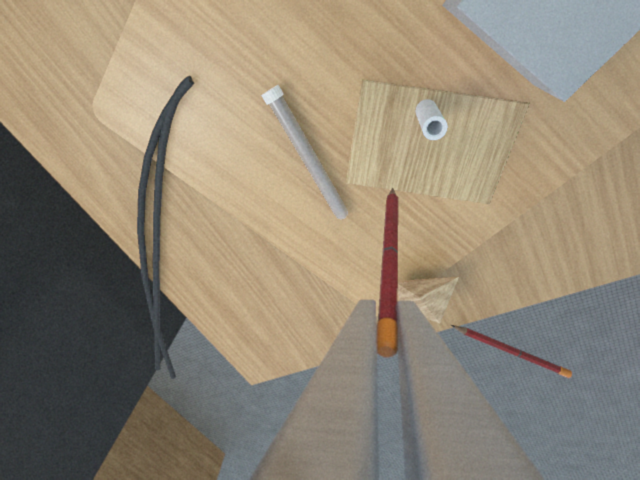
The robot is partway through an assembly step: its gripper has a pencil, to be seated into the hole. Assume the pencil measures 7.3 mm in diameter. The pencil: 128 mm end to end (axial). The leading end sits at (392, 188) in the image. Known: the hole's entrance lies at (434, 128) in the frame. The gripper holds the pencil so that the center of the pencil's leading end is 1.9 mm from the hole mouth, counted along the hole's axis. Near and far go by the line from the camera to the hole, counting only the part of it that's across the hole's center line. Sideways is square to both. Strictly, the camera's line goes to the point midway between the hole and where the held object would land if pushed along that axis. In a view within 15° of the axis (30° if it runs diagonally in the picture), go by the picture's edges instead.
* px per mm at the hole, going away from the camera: 1.8
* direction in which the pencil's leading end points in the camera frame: [0.18, -0.53, 0.83]
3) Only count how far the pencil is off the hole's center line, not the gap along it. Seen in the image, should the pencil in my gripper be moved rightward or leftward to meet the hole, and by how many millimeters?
Rightward, 30.9 mm
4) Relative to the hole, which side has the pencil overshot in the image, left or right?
Left
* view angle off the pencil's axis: 25°
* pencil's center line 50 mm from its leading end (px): (390, 230)
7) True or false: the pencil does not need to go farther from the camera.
True
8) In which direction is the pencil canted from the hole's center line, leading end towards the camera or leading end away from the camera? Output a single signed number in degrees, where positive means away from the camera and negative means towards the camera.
1
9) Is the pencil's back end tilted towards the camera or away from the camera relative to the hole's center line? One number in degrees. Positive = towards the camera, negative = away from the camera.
1
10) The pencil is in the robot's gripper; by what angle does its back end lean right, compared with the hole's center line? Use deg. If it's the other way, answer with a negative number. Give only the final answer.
-3
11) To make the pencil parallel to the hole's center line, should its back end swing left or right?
right
